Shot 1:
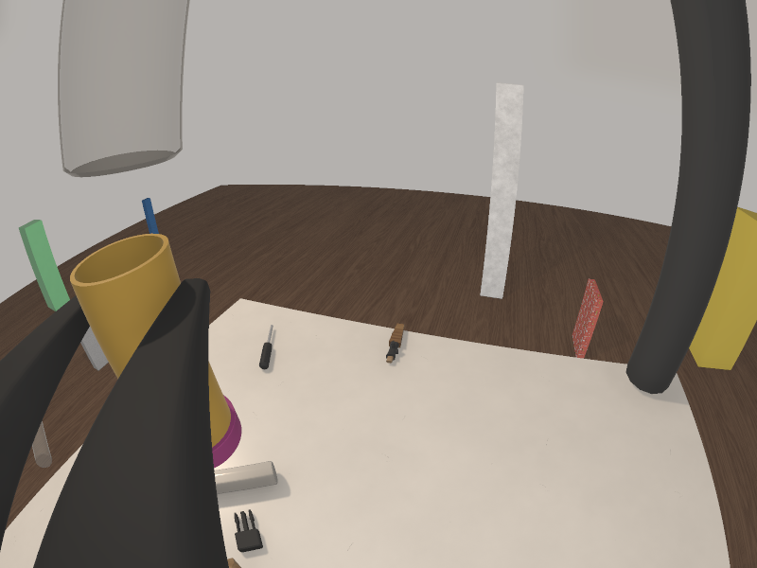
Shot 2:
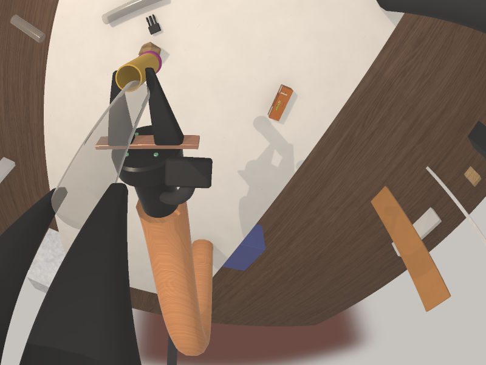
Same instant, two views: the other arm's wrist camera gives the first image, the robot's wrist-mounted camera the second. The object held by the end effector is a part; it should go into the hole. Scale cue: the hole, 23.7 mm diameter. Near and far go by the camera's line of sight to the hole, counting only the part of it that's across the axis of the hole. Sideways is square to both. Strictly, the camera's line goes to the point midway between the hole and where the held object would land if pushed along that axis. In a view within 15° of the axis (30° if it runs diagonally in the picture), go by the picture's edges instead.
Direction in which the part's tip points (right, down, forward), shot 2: [-0.22, -0.64, 0.73]
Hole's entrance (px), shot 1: (118,256)
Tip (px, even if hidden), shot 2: (136,93)
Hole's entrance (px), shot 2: (128,78)
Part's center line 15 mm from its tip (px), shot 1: (120,77)
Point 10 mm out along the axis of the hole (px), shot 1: (105,216)
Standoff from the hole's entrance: 22 mm
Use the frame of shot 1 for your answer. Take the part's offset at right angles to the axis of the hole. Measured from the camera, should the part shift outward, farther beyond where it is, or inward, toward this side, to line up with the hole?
Outward
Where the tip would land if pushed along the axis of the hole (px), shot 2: (144,85)
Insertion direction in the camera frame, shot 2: [-0.08, -0.65, 0.75]
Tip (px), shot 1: (122,161)
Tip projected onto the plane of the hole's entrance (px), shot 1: (150,269)
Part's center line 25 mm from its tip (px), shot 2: (129,104)
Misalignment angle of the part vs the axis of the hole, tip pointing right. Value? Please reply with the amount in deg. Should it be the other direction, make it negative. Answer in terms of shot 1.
-6
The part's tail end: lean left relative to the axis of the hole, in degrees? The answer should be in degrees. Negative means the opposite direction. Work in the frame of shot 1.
-6
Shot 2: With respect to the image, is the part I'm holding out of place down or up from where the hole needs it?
down
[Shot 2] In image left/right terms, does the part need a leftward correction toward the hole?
Yes
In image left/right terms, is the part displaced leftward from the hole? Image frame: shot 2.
No
